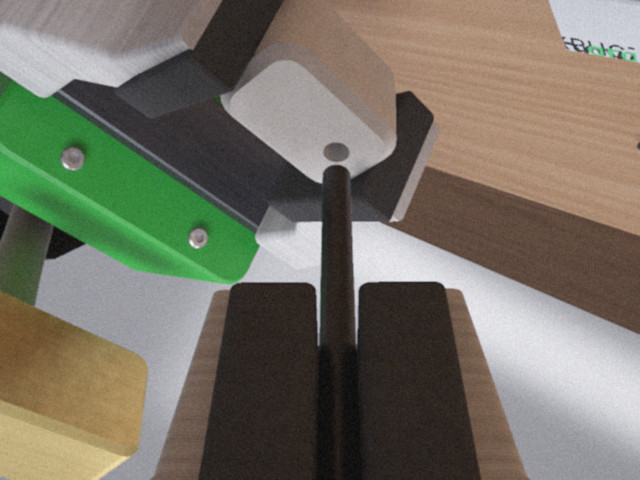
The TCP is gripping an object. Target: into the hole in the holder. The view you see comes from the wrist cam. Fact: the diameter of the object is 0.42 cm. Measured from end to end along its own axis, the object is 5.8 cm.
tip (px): (336, 176)
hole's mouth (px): (336, 152)
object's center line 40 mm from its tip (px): (338, 405)
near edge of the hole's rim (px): (336, 142)
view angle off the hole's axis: 43°
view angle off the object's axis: 36°
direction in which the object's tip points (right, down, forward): [0.01, -0.66, 0.75]
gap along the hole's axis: 11.4 mm
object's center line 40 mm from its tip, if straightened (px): (318, 435)
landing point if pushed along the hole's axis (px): (339, 125)

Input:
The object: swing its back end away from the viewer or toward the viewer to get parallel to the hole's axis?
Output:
away

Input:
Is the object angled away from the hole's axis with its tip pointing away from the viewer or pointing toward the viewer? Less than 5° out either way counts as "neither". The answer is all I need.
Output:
away

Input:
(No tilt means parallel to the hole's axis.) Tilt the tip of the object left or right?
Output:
Right

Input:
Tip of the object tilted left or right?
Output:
Left

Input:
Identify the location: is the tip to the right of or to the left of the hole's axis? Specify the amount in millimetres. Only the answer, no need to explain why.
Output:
right, 0.3 mm

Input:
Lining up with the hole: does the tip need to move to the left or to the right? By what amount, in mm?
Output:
left, 0.3 mm

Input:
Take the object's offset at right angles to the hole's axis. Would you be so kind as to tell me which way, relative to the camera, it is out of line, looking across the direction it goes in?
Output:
Toward the camera

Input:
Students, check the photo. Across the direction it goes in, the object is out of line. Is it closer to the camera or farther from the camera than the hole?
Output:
Closer
